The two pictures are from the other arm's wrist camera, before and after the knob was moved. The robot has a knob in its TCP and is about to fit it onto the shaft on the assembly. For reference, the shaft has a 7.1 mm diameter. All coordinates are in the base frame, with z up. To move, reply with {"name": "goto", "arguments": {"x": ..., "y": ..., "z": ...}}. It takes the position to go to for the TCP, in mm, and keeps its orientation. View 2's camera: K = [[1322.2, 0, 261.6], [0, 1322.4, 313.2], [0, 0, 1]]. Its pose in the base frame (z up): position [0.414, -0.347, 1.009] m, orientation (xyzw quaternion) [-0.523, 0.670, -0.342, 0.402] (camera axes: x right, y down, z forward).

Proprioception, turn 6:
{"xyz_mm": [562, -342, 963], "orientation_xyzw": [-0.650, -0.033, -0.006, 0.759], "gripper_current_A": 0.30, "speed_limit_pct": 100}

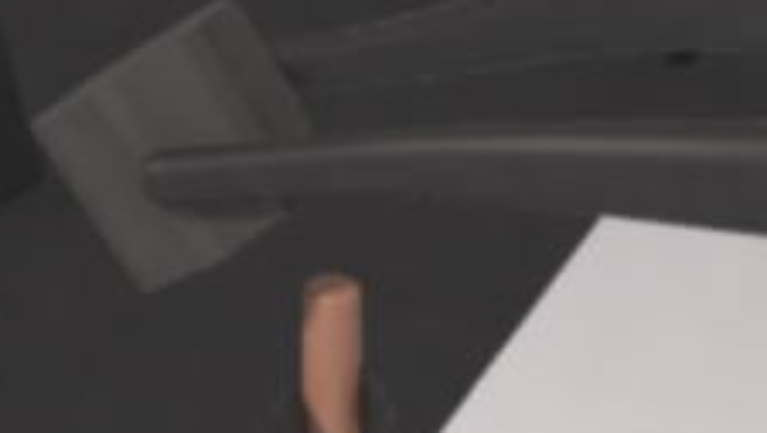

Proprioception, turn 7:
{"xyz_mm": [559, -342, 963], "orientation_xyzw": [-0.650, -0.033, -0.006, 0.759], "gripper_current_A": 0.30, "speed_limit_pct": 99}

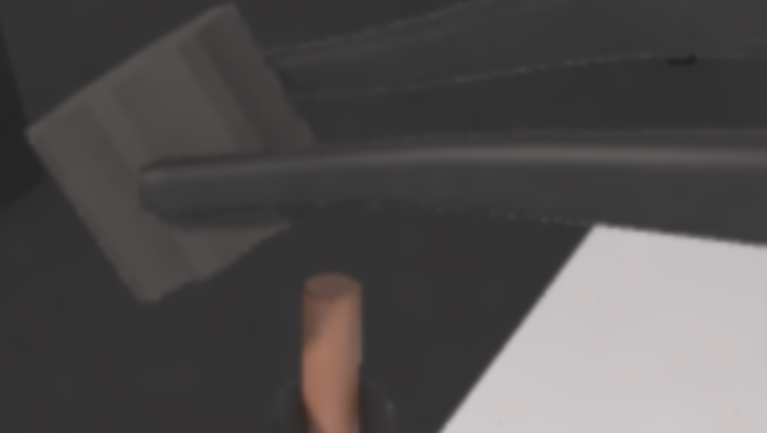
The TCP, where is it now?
[559, -342, 963]
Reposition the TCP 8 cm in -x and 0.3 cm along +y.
{"name": "goto", "arguments": {"x": 479, "y": -339, "z": 963}}
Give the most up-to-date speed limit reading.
99%
